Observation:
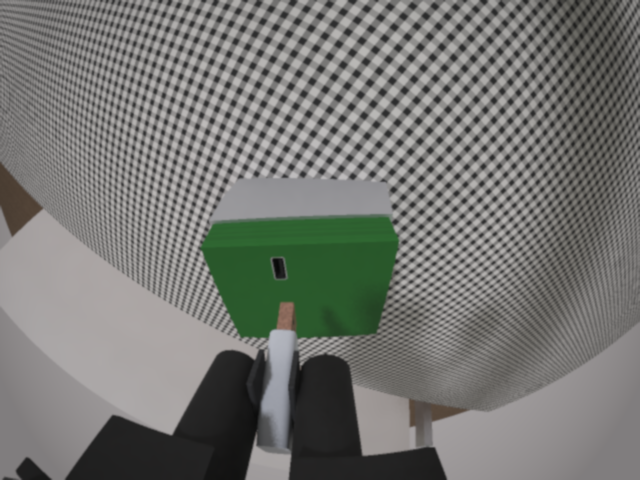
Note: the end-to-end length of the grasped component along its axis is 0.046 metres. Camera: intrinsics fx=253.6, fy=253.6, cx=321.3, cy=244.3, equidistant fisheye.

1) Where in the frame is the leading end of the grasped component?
(288, 313)
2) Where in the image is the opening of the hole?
(279, 268)
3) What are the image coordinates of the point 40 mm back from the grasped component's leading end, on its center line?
(277, 429)
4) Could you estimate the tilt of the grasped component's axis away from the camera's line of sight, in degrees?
52°
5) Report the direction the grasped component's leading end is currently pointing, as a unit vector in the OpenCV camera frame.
[0.00, -0.60, 0.80]
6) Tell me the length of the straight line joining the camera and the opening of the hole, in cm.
11.1 cm
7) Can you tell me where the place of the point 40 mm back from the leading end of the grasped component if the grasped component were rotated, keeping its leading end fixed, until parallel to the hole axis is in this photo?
(283, 430)
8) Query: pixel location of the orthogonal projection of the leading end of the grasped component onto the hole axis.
(272, 321)
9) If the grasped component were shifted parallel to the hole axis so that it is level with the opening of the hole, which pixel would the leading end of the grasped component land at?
(292, 260)
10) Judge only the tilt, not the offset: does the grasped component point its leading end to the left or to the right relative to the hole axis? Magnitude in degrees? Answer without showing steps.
right, 2°
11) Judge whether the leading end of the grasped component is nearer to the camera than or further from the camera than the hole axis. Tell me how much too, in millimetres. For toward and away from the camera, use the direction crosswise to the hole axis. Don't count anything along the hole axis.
nearer, 6.0 mm
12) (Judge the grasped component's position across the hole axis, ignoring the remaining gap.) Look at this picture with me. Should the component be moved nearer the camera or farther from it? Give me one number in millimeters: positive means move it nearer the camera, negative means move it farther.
-6.0 mm
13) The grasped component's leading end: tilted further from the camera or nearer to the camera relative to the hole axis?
further
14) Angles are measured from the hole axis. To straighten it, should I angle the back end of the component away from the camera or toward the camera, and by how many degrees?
Away from the camera, 2 degrees
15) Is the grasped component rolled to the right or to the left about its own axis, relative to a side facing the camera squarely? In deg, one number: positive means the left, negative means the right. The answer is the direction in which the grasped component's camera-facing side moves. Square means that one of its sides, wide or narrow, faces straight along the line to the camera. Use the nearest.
+9
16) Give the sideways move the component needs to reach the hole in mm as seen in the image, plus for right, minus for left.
-5.4 mm
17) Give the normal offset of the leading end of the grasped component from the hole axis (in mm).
8.1 mm
